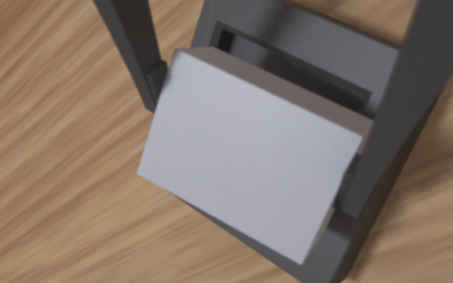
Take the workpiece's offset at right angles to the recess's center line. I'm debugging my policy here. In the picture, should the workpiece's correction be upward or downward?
Upward

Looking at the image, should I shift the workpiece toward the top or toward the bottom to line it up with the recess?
Shift it toward the top of the image.

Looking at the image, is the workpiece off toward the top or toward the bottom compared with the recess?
It's off toward the bottom of the image.

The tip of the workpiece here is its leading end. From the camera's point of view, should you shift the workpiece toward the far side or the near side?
The far side

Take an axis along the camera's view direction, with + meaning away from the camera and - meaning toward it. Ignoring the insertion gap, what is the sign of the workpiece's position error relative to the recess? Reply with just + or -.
-

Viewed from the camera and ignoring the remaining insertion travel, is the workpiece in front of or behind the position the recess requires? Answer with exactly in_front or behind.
in_front

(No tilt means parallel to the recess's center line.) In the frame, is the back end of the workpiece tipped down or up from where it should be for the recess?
down

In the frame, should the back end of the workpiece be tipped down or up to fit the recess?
up

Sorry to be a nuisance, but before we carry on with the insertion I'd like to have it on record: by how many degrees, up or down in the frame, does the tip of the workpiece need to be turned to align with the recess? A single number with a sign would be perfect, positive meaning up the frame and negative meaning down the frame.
-6°

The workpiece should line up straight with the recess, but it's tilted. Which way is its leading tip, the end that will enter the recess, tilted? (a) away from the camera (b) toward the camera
a

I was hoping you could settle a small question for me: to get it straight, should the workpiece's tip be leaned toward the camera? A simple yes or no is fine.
Yes

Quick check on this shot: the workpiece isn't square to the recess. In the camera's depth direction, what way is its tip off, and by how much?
Away from the camera, 9°
